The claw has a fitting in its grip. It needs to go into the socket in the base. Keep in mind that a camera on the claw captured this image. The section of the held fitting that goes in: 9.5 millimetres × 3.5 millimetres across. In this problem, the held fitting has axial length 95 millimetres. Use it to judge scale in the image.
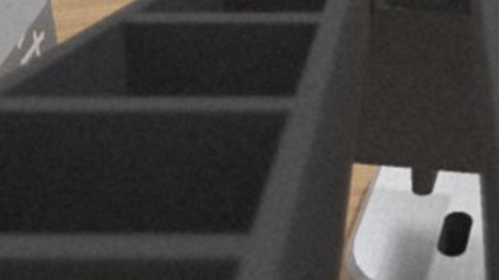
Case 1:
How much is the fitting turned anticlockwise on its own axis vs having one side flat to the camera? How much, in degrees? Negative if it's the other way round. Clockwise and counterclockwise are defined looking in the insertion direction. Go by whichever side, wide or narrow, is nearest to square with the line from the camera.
-10

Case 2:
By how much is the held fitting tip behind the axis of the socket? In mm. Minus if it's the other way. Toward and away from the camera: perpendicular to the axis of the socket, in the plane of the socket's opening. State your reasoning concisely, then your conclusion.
Lower end at (425, 180), socket at (455, 233)
Gap along the axis ≈ 10.1 mm
Pushed straight in, it lands at (426, 229)
Its miss has a component of 3.7 px away from the viewer
Scale that way ≈ 4.26 px/mm
Offset = 3.7 / 4.26 = 0.9 mm
Answer: 0.9

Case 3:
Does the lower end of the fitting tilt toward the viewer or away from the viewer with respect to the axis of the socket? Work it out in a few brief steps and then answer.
Lower end at (425, 180)
20 mm back along its center line: (425, 66)
If it were straight, that would be at (424, 74)
The difference has a component of 8.8 px away from the viewer
At about 3.64 px/mm, that's 8.8 / 3.64 = 2.4 mm
Its tail end leans asin(2.4 / 20) = 7° that way, so its lower end points toward the viewer
Answer: toward

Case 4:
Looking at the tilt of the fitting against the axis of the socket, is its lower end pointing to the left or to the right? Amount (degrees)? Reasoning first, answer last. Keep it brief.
Lower end at (425, 180)
20 mm back along its center line: (425, 66)
If it were straight, that would be at (424, 74)
The difference has a component of 0.3 px to the right
At about 6.57 px/mm, that's 0.3 / 6.57 = 0.0 mm
Its tail end leans asin(0.0 / 20) = 0° that way
Answer: 0°

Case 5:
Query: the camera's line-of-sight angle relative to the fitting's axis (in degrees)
58°
